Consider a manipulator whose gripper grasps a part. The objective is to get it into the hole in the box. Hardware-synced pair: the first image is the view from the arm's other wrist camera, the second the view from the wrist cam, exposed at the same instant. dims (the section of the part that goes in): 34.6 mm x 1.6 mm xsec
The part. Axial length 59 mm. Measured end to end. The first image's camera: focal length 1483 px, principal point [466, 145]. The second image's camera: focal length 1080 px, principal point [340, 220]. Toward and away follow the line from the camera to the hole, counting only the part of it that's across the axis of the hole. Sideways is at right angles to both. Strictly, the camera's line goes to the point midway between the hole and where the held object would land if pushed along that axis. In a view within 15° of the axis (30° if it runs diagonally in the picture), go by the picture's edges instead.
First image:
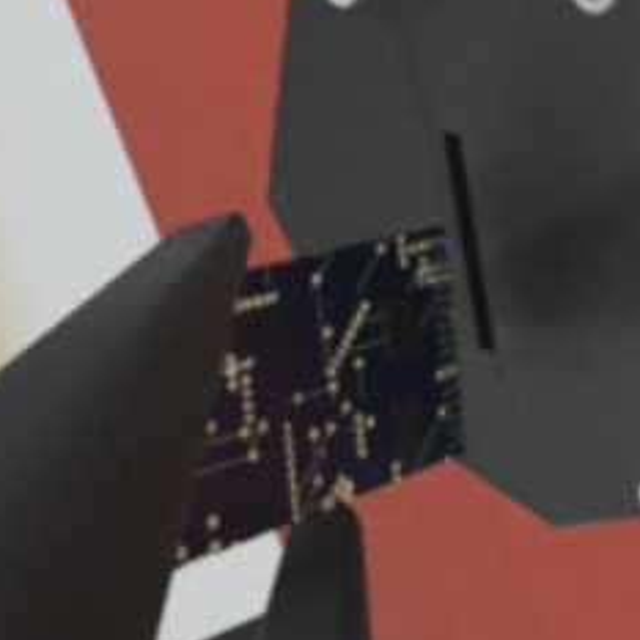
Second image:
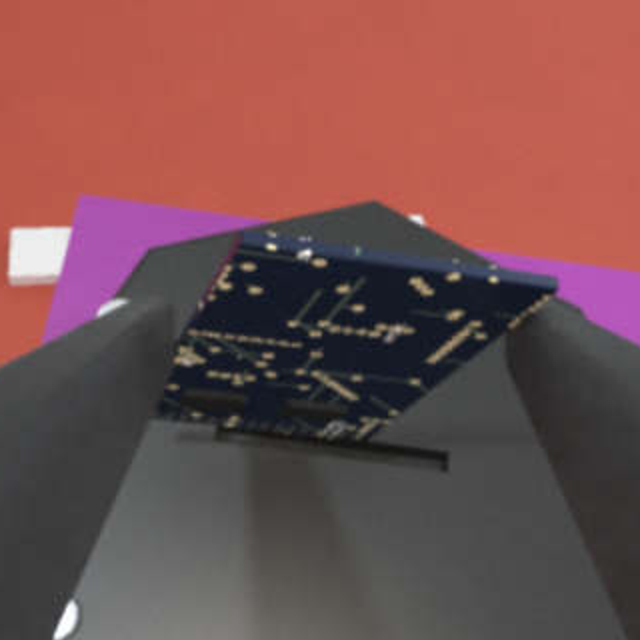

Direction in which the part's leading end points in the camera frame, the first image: [0.64, -0.10, 0.76]
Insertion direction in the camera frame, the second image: [-0.08, 0.46, 0.88]
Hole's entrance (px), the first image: [469, 244]
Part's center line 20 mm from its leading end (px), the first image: [359, 368]
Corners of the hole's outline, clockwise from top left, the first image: [442, 132], [459, 133], [496, 352], [479, 349]
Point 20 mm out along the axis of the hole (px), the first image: [386, 299]
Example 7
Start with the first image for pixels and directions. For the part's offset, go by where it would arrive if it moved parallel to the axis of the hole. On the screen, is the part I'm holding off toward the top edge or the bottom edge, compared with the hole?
bottom
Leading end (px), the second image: [256, 424]
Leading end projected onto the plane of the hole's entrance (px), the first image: [485, 315]
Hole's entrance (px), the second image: [332, 446]
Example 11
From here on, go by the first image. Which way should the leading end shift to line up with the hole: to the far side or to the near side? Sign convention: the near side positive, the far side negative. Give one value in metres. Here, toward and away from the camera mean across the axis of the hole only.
0.0060
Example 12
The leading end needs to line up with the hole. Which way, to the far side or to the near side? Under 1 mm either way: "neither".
Near side
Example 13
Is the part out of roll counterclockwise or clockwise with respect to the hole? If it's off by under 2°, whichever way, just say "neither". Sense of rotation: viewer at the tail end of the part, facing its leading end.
Counterclockwise
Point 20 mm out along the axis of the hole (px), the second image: [343, 407]
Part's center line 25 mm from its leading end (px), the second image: [306, 369]
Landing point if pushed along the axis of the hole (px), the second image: [255, 440]
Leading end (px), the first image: [451, 339]
